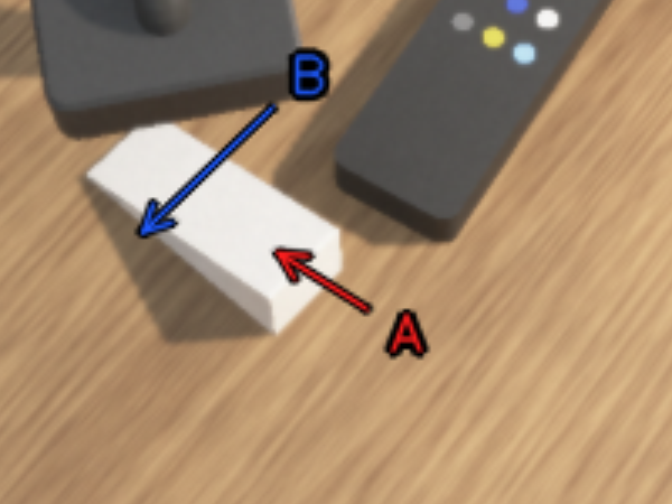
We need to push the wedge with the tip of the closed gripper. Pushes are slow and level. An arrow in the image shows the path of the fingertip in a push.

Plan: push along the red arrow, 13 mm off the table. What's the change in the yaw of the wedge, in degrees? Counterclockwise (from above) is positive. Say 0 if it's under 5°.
0
